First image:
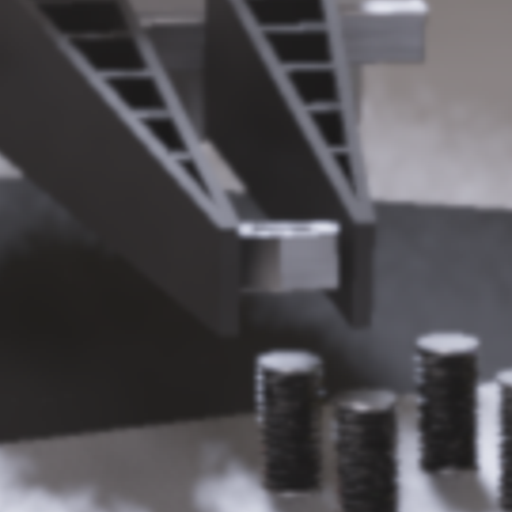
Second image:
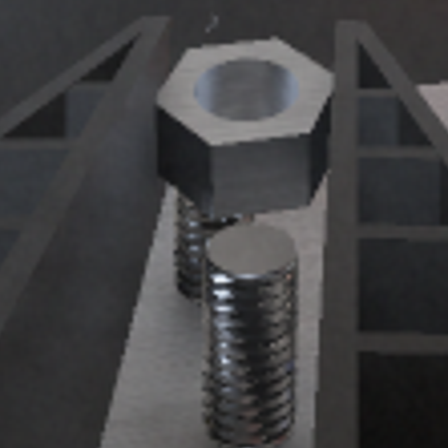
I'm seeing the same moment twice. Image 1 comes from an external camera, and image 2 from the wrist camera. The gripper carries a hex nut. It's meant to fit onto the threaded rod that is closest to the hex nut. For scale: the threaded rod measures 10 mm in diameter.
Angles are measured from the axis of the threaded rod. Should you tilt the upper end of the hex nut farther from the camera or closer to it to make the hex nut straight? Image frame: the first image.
closer
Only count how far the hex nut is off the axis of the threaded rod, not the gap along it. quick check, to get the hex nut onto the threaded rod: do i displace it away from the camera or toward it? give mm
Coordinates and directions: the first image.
toward the camera, 2.7 mm
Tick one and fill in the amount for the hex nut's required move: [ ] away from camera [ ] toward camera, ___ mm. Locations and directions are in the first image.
Toward camera, 2.7 mm
